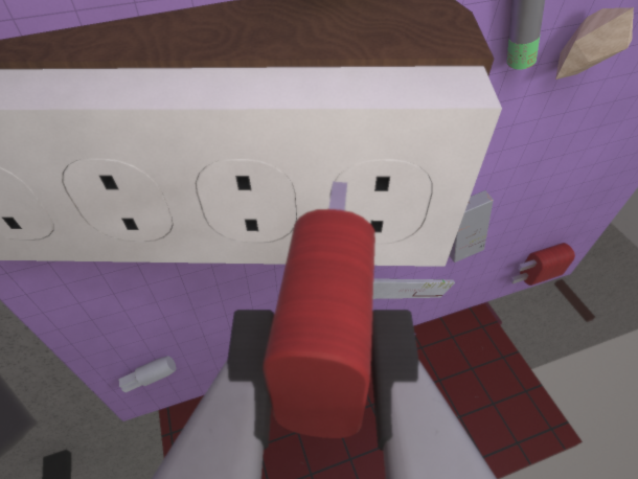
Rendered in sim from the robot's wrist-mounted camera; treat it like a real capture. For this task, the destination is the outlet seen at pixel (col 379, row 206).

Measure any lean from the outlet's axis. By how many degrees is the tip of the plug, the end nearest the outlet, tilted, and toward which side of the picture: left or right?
5° to the right
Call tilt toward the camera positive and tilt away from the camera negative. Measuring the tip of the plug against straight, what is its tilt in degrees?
-4°
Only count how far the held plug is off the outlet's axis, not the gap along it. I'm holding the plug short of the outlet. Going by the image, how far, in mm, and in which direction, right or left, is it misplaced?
13 mm, left
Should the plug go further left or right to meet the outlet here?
right
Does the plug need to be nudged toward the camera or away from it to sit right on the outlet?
Away from it
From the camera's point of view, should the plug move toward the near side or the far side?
Toward the far side.
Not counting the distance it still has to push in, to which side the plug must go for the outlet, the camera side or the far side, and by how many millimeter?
To the far side, 20 mm.
